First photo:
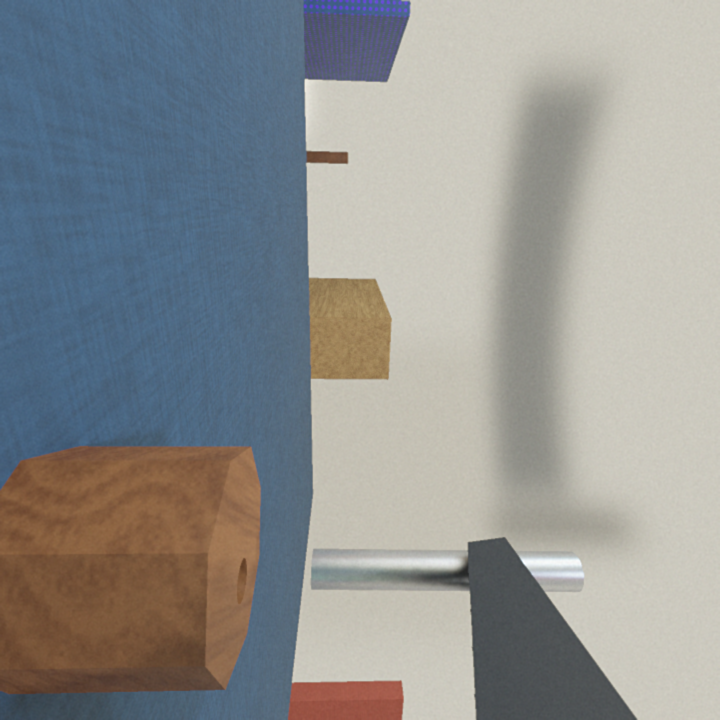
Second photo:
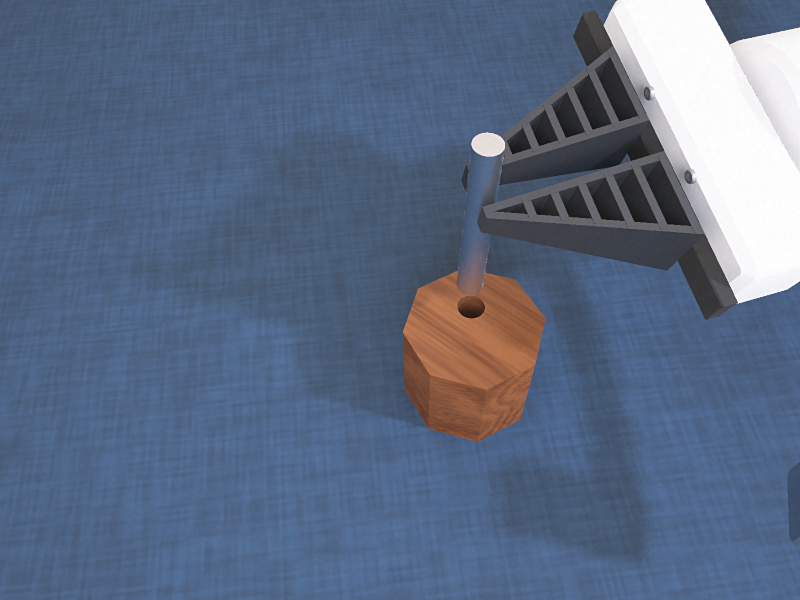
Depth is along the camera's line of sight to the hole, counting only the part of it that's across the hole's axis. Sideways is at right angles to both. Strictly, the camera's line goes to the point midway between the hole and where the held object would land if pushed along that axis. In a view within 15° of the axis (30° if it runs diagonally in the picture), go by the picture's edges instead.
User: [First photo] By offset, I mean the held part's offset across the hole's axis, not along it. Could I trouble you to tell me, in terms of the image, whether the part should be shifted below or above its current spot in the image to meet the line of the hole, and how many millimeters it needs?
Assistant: Below, 2.8 mm
